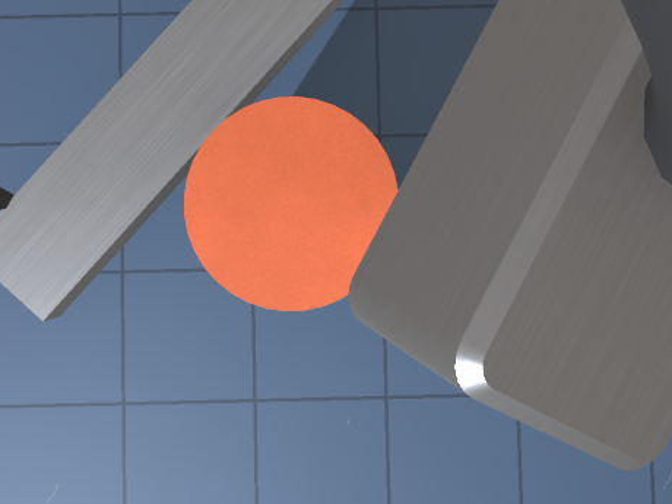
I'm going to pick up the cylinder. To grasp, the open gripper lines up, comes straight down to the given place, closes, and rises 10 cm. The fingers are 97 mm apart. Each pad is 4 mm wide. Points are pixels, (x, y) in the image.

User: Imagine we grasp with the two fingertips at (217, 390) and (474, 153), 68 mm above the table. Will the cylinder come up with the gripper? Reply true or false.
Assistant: false
